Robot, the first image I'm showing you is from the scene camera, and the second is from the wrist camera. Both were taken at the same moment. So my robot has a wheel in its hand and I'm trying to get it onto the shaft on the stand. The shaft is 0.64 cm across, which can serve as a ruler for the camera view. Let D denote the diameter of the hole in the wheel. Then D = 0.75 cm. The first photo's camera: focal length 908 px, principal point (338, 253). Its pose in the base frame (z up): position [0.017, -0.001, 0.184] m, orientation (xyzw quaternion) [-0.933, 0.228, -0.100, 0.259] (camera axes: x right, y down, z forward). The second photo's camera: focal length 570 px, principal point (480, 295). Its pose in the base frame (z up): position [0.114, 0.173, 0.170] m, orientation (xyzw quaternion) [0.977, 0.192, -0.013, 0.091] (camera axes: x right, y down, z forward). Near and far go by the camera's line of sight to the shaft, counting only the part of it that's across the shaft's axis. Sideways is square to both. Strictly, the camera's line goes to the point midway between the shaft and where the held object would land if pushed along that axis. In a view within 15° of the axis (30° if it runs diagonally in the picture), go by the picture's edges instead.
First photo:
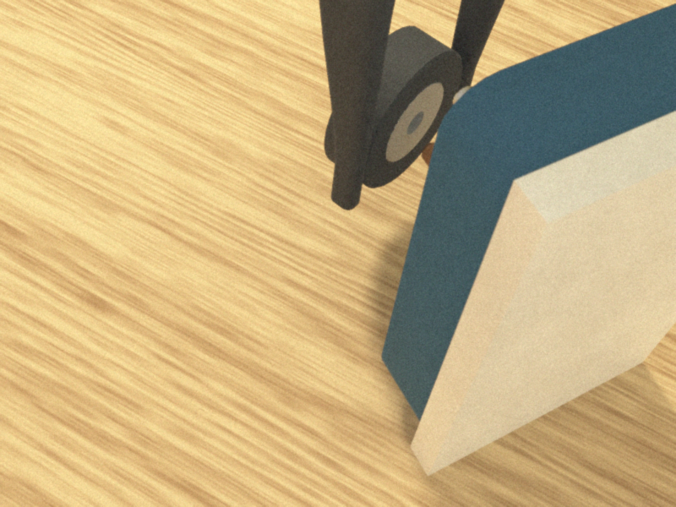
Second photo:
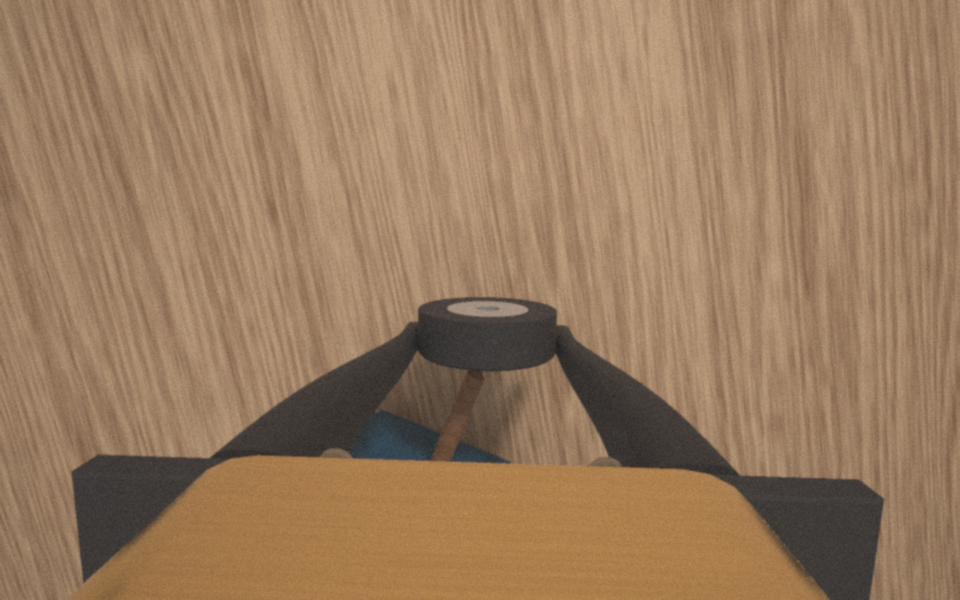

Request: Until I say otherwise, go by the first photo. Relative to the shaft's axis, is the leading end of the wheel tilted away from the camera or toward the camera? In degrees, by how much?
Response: Away, 10°
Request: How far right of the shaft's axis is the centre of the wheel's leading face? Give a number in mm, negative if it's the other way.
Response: 0.9
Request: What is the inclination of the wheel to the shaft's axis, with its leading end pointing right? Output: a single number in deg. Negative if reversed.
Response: 18
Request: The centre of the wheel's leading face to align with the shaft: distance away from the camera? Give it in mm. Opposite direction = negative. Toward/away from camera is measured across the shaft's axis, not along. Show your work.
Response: The first photo: leading end at (415, 123), shaft at (428, 146)
The second photo: leading end at (486, 351), shaft at (477, 371)
Let g be the gap along the axis, d the offset away from the first photo's camera, and s the offset to the right in the first photo
s ≈ 0.9 mm
In the first photo it looks 7.3 mm out along the axis: 0.88 g - 0.47 d = 7.3
In the second photo it looks 6.8 mm out along the axis: 0.95 g + 0.27 d - 0.13 s = 6.8
Solving: g = 7.6 mm, d = -1.2 mm
=> 1.2
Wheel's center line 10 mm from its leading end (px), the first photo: (387, 104)
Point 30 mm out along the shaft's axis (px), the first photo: (373, 72)
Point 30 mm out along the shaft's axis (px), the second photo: (513, 287)
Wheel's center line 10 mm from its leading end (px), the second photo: (487, 321)
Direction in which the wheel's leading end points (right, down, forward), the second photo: [-0.02, 0.99, 0.17]
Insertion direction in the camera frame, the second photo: [-0.37, 0.91, 0.18]
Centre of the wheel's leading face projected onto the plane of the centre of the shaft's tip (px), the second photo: (477, 373)
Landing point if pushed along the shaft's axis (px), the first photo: (429, 143)
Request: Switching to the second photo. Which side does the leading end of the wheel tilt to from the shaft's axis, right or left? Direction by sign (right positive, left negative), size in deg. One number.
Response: 21
